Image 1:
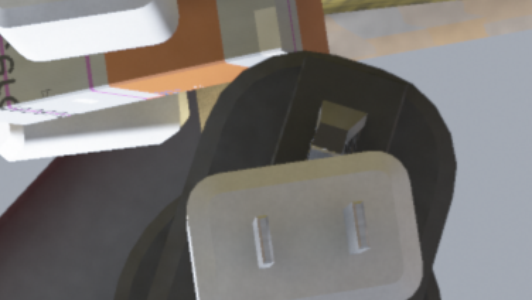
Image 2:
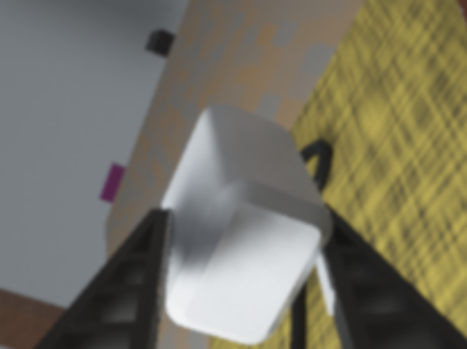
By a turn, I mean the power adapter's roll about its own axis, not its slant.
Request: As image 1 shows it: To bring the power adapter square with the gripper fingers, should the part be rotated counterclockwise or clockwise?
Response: clockwise

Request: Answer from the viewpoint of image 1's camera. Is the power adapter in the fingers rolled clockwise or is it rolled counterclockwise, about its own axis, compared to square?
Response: counterclockwise
